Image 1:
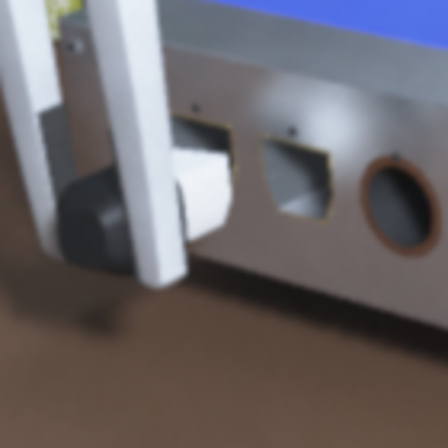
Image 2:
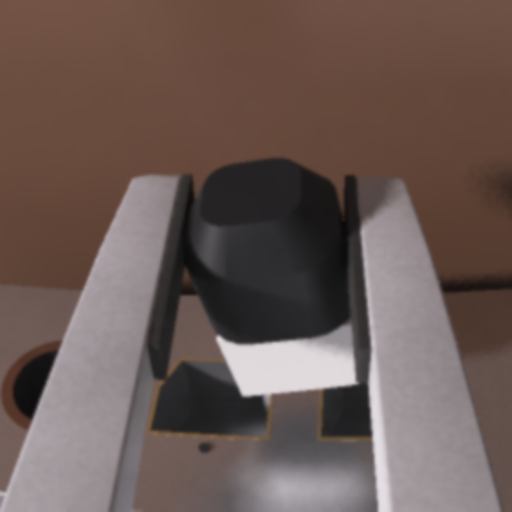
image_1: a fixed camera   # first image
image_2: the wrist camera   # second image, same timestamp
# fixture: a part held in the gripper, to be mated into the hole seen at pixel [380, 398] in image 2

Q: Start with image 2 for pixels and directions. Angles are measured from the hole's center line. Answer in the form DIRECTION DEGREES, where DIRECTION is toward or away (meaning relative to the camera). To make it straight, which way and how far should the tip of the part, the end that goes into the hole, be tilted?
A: toward 3.0

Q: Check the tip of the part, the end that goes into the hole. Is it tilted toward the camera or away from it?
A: Away from it

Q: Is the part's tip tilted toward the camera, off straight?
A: No.

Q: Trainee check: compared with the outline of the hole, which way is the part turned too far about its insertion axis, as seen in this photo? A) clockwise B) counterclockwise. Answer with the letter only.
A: B

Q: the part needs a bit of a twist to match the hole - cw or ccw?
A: cw

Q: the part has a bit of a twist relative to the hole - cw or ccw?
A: ccw

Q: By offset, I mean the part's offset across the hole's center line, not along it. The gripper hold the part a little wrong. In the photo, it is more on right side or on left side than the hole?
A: Left side

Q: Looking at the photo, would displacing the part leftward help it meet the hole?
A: No

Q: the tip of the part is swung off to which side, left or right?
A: right

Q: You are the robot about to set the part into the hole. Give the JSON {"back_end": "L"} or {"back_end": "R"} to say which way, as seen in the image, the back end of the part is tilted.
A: {"back_end": "L"}
